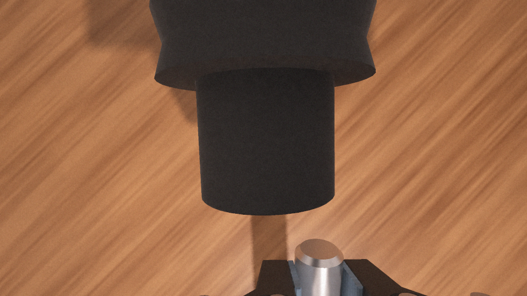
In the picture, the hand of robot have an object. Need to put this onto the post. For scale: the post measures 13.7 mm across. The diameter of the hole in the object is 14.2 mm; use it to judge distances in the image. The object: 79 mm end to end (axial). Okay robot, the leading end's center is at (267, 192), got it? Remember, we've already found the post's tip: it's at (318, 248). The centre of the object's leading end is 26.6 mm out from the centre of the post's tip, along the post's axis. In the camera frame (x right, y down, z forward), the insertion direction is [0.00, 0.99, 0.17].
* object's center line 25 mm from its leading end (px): (263, 29)
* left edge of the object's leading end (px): (206, 192)
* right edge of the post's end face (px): (338, 250)
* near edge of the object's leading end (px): (255, 216)
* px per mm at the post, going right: 3.6
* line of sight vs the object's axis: 74°
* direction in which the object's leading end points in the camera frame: [0.03, 0.99, 0.10]
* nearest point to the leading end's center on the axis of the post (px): (322, 156)
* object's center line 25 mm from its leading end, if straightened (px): (269, 25)
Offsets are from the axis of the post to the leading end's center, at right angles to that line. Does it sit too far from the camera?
No.
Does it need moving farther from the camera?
Yes.
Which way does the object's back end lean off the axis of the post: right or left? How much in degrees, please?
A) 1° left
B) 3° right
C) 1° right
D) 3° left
D
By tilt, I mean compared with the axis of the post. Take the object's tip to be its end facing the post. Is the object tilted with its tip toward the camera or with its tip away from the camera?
It's tilted 4° with its tip toward the camera.
